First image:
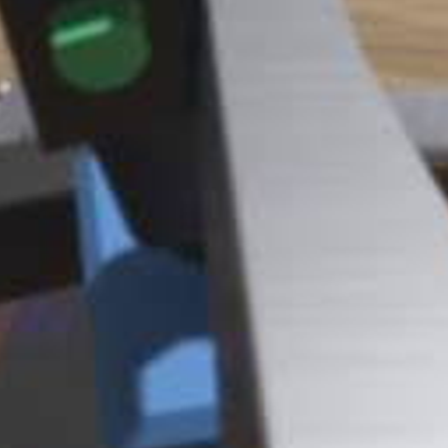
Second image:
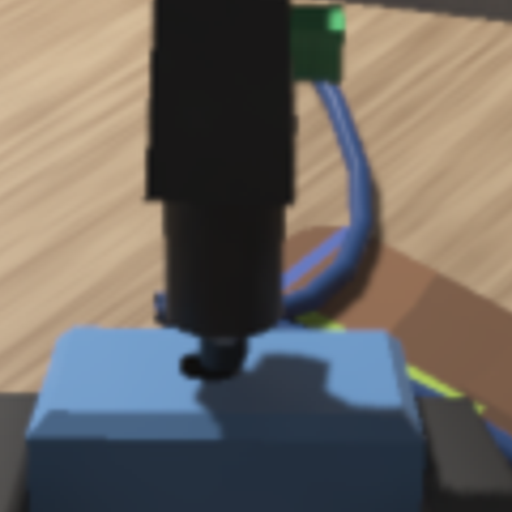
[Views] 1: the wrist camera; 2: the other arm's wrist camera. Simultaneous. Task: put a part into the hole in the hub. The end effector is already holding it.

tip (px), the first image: (204, 240)
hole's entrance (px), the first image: (224, 240)
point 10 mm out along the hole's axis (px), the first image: (213, 159)
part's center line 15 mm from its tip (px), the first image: (155, 122)
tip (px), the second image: (224, 355)
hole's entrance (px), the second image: (209, 365)
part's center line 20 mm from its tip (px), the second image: (224, 164)
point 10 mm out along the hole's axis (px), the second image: (210, 267)
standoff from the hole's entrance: 1.8 mm
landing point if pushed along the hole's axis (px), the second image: (224, 373)
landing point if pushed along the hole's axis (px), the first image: (206, 254)
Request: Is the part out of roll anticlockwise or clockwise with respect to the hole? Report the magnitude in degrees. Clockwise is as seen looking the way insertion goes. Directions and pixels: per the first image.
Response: clockwise, 2.0°
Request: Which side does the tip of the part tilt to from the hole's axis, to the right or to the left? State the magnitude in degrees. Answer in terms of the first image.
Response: right, 10.6°
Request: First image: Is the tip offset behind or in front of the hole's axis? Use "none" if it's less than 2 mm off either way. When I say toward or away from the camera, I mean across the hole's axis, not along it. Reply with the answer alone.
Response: none
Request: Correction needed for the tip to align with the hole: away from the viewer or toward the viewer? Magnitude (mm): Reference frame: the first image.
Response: away, 1.5 mm
